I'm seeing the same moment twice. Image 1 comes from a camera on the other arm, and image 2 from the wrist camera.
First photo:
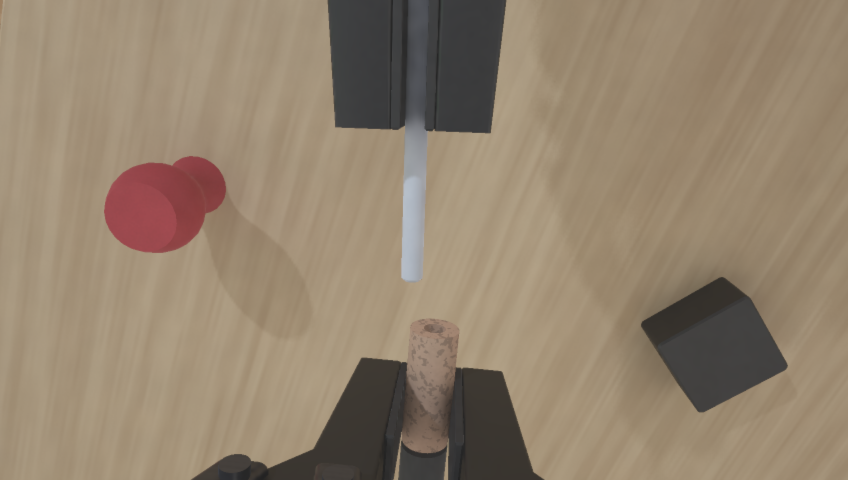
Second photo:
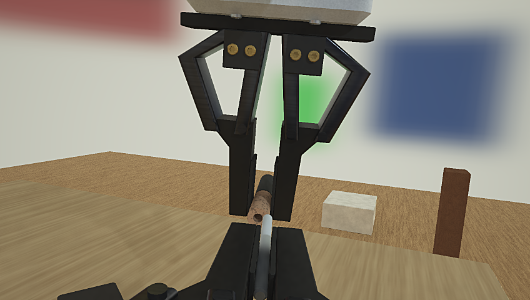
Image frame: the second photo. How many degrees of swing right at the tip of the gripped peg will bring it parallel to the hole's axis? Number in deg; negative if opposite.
3
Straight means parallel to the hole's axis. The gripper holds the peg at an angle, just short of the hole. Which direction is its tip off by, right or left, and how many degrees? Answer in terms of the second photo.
Left, 3 degrees
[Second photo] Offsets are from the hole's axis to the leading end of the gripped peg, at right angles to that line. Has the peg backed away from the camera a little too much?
No
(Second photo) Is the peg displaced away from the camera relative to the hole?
No
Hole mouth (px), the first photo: (434, 328)
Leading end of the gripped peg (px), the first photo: (411, 280)
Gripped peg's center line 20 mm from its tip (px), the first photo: (414, 179)
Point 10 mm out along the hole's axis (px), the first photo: (439, 284)
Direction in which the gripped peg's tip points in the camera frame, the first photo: [-0.03, 0.96, 0.26]
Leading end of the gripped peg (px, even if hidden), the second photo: (267, 218)
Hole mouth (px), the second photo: (257, 218)
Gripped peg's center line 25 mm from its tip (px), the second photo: (265, 244)
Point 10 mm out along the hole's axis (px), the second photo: (255, 226)
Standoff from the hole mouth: 12.4 mm
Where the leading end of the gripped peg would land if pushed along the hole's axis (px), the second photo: (269, 207)
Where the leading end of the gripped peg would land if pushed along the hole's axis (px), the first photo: (407, 337)
